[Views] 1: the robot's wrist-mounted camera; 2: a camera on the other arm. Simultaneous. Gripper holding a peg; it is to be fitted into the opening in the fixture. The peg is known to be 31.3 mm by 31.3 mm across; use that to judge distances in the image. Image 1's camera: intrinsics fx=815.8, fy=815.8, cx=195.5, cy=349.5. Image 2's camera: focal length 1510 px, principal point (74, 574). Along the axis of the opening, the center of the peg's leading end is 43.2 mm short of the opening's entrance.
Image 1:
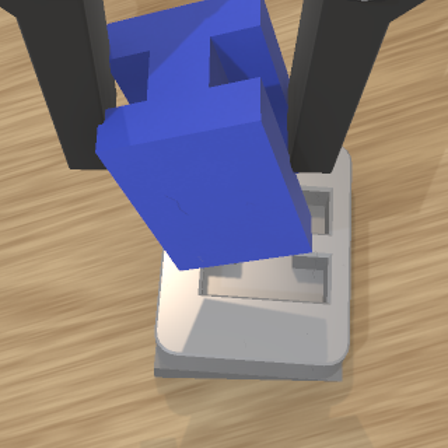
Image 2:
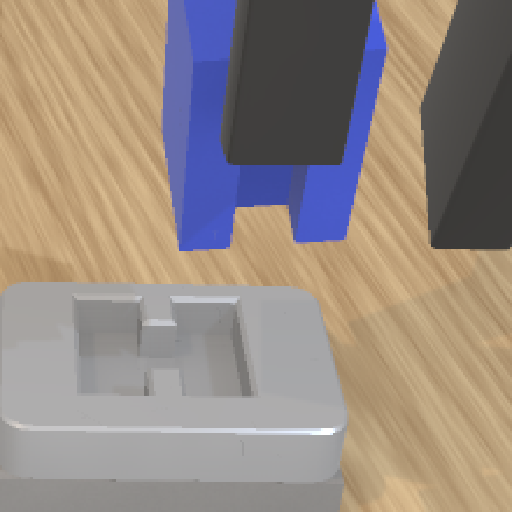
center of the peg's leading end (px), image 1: (244, 203)
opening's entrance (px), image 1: (267, 240)
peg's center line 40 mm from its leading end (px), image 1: (189, 90)
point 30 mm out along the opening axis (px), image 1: (277, 186)
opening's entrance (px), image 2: (162, 343)
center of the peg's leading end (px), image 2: (251, 182)
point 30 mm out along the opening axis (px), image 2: (173, 219)
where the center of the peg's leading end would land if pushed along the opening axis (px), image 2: (226, 367)
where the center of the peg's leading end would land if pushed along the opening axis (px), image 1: (235, 279)
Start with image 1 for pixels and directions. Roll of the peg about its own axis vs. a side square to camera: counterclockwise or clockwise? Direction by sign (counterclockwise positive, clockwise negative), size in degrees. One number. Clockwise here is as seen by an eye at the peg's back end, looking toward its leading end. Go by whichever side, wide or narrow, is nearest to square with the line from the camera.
-21.7
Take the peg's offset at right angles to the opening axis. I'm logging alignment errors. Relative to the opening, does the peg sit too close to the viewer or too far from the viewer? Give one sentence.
It sits too close to the viewer.
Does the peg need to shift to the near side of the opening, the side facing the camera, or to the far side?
far
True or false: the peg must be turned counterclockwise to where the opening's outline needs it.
False
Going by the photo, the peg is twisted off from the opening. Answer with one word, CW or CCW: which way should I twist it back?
CW
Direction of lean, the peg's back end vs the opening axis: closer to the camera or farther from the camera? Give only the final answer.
farther
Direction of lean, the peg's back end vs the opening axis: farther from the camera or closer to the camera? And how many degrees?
farther, 1.8°
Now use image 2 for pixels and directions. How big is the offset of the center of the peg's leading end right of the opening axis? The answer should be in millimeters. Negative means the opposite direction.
14.2
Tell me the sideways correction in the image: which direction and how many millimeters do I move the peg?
Left, 14.2 mm
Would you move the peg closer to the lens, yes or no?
No
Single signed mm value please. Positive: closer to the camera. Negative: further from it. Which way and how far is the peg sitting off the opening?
6.5
